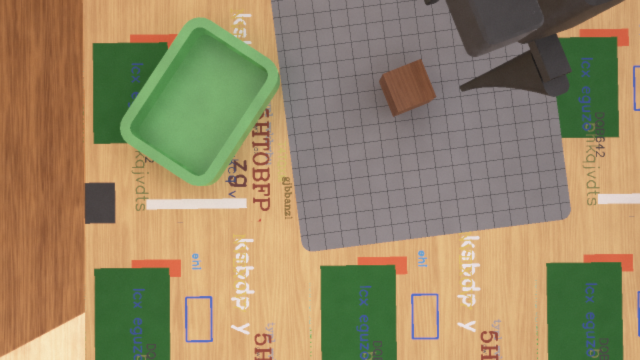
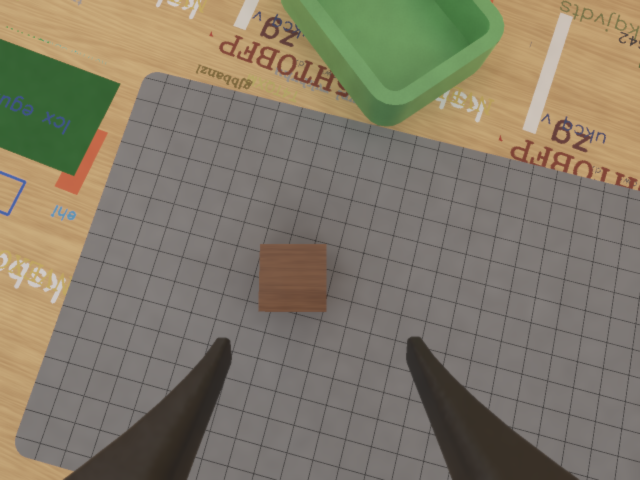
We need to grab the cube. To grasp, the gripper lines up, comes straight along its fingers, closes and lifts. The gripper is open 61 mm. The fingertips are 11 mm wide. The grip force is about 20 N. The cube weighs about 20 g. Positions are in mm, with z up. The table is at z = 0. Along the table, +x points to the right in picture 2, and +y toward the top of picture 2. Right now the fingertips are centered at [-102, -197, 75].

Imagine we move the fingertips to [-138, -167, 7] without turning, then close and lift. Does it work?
No.

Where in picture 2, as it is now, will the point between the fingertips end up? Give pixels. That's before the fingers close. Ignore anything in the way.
[253, 272]

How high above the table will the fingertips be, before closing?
7 mm
